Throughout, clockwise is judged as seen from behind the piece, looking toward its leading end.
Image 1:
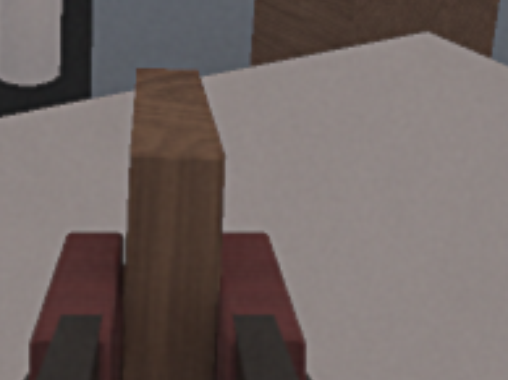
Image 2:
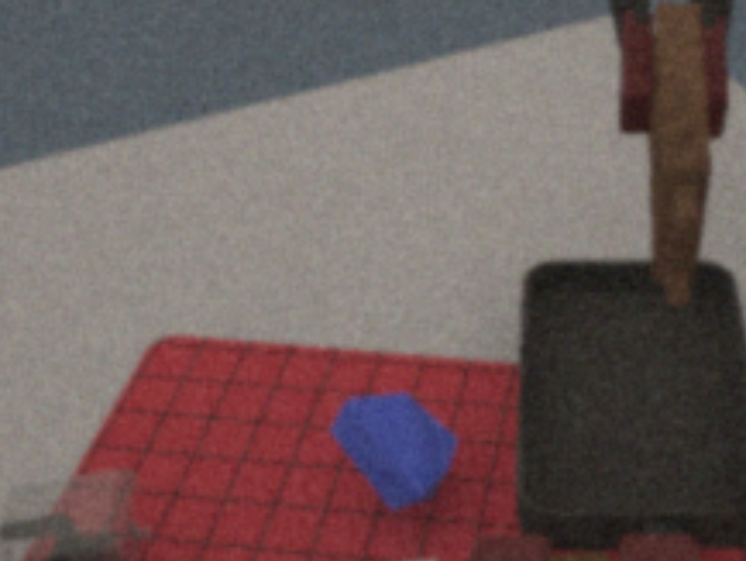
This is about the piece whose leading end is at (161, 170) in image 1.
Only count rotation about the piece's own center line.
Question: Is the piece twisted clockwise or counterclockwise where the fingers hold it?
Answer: clockwise
